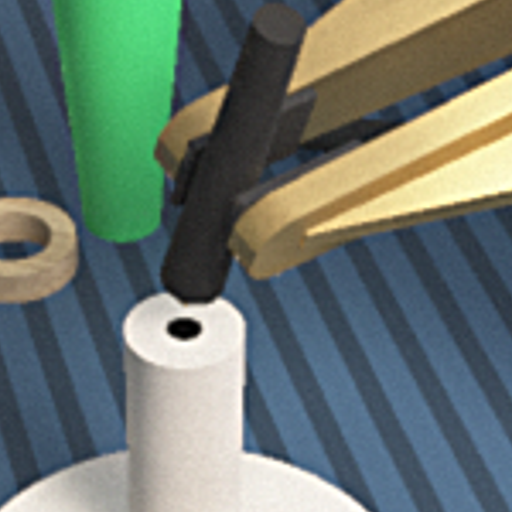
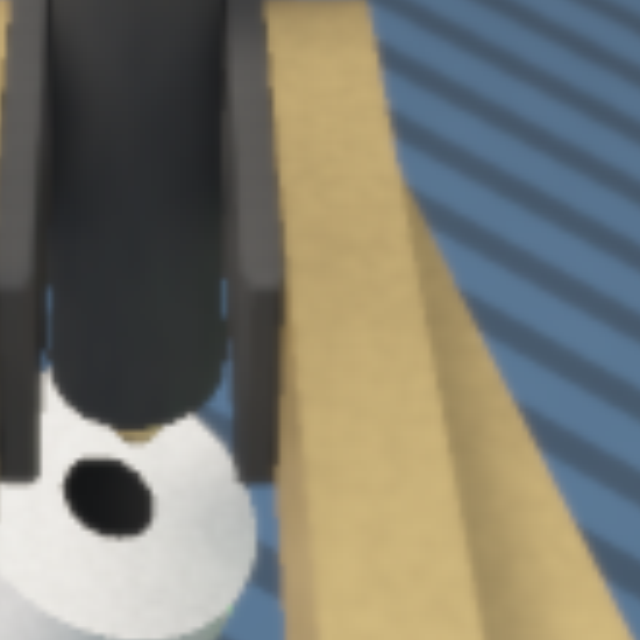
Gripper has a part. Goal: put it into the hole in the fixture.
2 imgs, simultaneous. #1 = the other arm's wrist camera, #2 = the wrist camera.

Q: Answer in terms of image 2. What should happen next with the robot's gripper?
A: Tilt the part's back end 17 degrees right and 7 degrees away from the camera, pivoting on its bottom. Then slide it straight in.
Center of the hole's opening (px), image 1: [184, 328]
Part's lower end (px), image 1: [184, 300]
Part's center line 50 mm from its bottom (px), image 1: [270, 52]
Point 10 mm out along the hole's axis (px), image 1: [184, 272]
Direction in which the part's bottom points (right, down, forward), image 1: [-0.19, 0.52, 0.84]
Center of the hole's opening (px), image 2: [108, 496]
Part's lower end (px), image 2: [136, 429]
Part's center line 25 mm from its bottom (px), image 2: [136, 56]
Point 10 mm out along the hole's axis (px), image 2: [169, 368]
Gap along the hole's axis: 5 mm
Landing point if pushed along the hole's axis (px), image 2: [106, 495]
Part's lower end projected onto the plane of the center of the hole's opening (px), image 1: [184, 329]
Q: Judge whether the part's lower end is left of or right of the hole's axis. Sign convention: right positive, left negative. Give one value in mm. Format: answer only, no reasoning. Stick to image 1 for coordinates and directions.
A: 0
